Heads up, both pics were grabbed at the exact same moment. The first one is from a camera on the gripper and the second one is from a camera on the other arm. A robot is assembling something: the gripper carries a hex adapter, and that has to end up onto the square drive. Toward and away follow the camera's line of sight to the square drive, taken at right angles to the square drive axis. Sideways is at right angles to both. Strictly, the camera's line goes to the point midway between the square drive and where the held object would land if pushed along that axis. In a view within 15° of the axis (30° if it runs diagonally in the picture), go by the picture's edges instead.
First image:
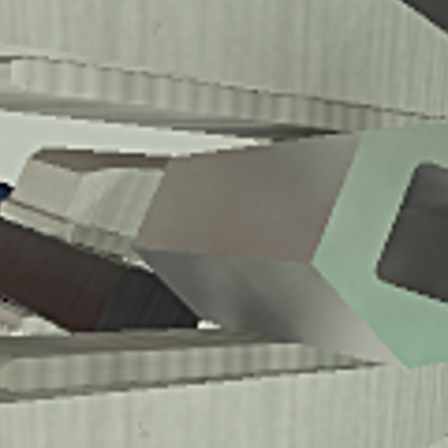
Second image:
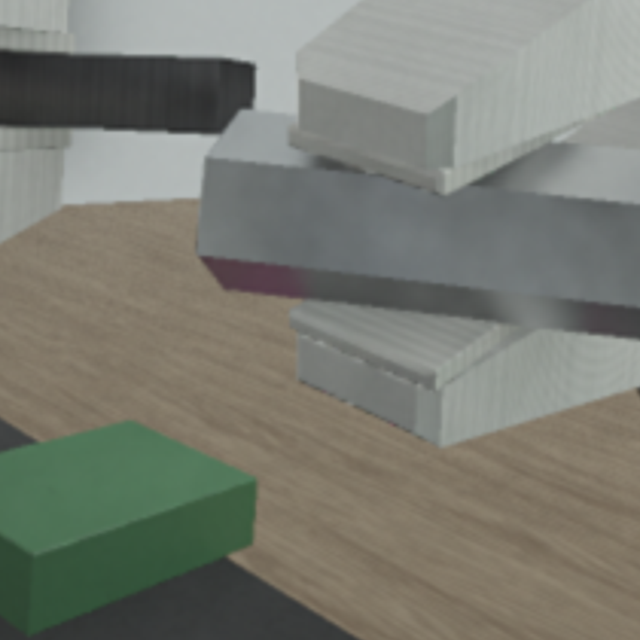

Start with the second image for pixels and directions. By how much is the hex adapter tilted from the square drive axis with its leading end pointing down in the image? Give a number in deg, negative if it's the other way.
-3.2
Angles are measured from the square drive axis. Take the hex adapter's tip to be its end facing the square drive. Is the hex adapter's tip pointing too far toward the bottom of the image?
No
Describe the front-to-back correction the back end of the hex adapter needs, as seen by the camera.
Leaning toward the camera
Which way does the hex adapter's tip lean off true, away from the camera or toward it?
Toward
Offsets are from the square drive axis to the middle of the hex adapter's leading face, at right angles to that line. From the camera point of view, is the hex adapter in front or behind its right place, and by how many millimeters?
In front, 2.4 mm
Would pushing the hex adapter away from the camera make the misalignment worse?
No
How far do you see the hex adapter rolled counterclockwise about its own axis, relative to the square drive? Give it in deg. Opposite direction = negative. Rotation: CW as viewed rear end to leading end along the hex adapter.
1.2
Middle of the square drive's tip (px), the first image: (152, 318)
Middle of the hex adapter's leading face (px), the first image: (239, 232)
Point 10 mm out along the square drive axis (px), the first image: (201, 340)
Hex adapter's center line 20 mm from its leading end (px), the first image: (321, 235)
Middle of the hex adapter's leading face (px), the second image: (229, 199)
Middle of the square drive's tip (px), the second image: (237, 98)
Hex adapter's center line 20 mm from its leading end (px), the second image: (475, 226)
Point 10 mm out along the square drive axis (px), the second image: (350, 102)
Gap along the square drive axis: 1.1 mm
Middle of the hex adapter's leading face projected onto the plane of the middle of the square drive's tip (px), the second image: (216, 198)
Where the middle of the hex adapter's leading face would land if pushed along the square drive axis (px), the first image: (234, 230)
